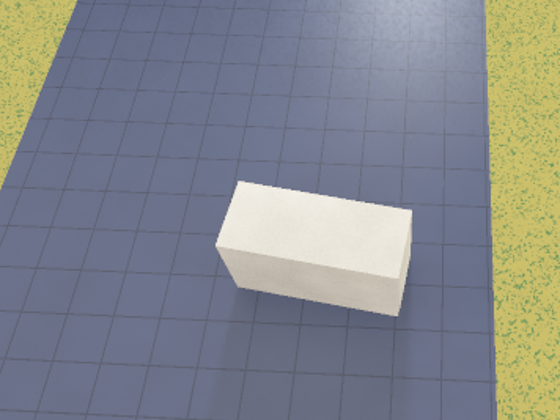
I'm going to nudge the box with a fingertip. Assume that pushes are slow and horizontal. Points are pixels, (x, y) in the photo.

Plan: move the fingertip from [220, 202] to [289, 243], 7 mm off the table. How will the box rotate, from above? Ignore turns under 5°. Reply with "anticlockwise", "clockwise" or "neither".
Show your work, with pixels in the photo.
In the photo, it goes mostly right.
The center of mass is at [320, 250]. Projected to the push's height, it's at [323, 263].
The push's line passes through the center of mass.
Pushing right, through the center of mass, slides it with almost no turn.
Answer: neither
